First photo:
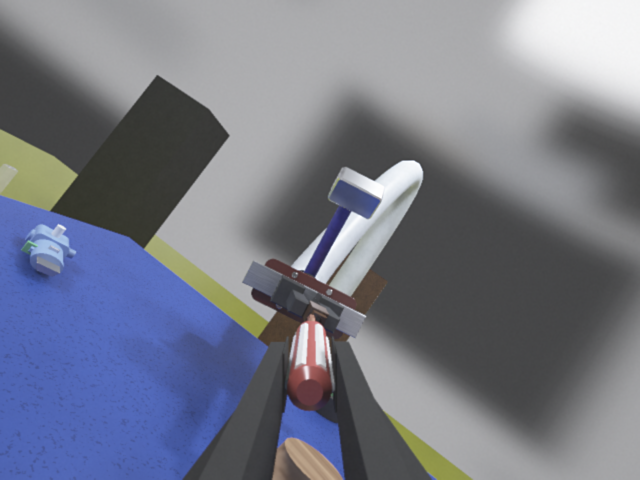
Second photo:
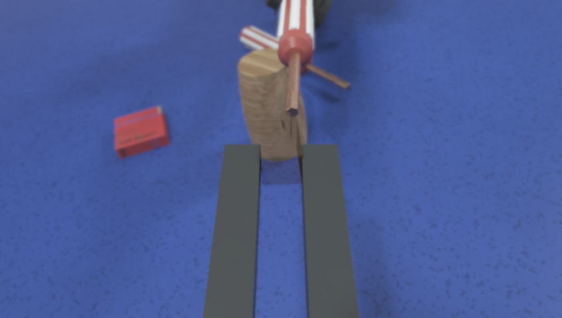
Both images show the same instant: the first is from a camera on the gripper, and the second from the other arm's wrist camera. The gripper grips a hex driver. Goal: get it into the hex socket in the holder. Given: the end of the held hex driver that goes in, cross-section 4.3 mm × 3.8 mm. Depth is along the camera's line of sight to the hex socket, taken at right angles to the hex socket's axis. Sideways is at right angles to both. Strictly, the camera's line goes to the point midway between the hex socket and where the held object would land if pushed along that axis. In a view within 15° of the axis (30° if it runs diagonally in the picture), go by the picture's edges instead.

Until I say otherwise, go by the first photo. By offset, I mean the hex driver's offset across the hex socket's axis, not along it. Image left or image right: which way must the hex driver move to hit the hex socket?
Image right
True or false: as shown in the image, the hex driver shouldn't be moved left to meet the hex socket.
True
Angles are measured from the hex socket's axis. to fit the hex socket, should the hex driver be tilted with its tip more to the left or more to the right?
left
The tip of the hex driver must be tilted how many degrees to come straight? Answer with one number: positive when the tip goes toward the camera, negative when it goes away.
+5°
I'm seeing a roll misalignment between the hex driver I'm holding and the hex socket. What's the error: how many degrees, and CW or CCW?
16° CCW
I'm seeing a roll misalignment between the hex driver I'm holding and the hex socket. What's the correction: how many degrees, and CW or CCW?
16° CW
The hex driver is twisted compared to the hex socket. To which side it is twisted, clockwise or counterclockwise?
Counterclockwise
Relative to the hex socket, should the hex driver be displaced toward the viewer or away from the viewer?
Away from the viewer
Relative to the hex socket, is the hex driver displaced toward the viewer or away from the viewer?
Toward the viewer
